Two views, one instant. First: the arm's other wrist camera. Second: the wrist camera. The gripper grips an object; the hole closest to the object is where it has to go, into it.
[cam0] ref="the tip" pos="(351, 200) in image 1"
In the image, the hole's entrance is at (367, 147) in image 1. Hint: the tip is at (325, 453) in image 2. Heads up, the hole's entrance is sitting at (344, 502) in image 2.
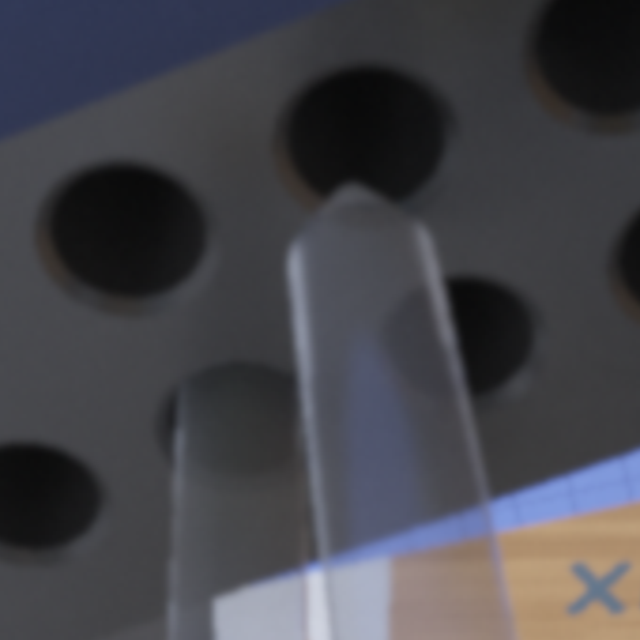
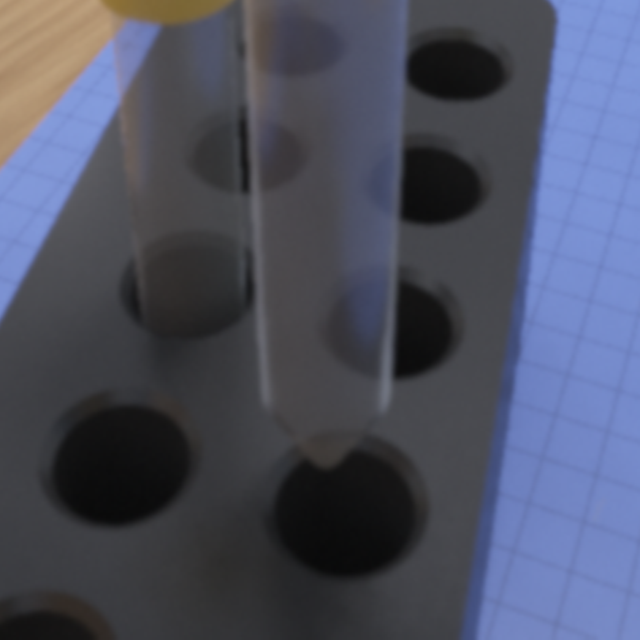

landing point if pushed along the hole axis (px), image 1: (350, 181)
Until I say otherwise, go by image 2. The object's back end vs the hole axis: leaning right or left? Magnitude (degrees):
0°
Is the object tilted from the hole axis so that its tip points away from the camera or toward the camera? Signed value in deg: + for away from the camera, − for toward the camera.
3
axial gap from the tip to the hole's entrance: 3 mm
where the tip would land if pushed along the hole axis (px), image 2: (325, 474)
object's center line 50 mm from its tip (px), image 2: (325, 107)
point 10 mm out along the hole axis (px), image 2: (345, 442)
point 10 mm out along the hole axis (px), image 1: (372, 203)
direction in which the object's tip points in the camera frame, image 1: [-0.12, -0.65, 0.75]
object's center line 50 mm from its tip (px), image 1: (407, 539)
